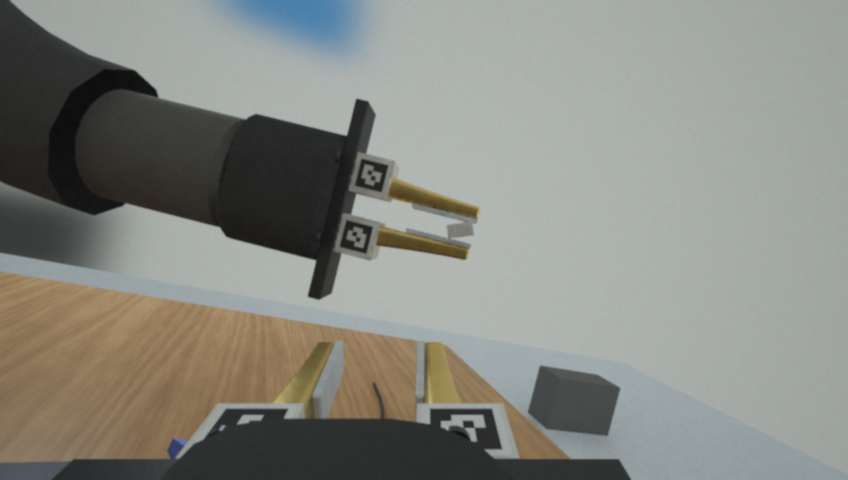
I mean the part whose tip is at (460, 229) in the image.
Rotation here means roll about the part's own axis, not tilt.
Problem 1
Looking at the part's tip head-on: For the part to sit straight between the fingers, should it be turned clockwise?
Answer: yes

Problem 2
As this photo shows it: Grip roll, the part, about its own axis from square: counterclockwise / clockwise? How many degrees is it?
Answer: 22 degrees counterclockwise
